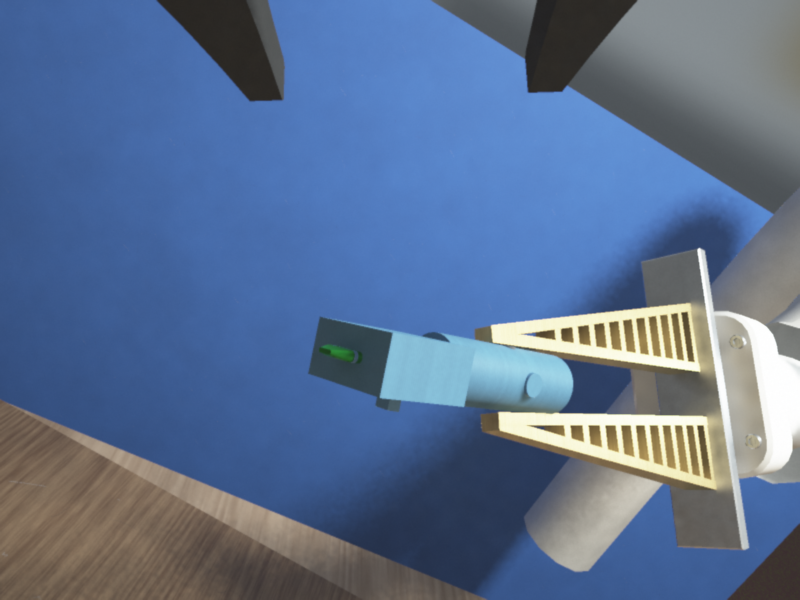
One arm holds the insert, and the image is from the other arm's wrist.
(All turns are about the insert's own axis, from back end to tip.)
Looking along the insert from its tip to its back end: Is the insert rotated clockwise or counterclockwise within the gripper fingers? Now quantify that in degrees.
Clockwise, 18°
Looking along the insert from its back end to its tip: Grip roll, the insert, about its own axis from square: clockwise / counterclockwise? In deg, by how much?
Counterclockwise, 18°
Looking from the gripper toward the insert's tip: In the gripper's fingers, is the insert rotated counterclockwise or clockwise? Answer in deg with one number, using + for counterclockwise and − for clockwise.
18
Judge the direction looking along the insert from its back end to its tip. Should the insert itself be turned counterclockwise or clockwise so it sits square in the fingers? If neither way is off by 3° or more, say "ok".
Clockwise
